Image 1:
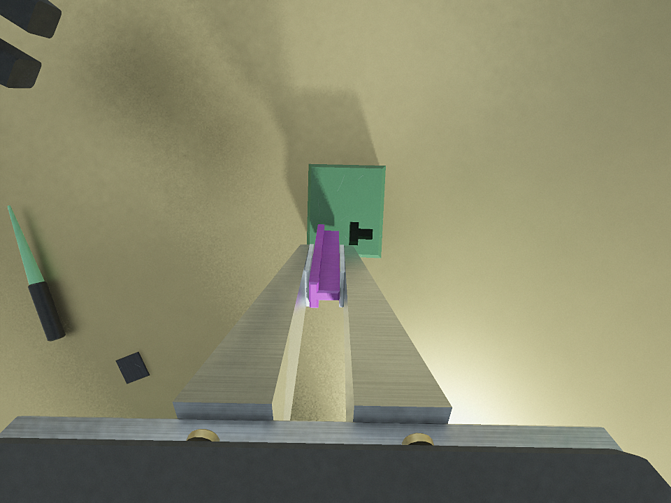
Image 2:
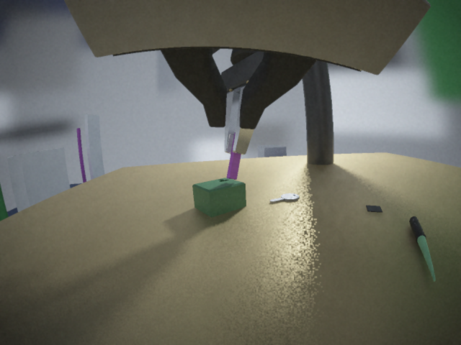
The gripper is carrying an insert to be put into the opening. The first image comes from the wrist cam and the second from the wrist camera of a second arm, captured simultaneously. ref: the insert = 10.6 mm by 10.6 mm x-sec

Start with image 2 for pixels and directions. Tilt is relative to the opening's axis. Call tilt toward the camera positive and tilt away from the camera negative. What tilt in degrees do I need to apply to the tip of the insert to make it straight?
-15.1°

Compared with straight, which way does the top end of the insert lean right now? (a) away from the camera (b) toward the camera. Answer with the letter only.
a

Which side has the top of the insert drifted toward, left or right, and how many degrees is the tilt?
Right, 13.6°

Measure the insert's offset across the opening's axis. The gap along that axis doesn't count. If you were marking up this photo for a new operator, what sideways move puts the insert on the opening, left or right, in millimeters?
Left, 9.5 mm

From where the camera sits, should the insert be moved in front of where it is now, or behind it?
behind
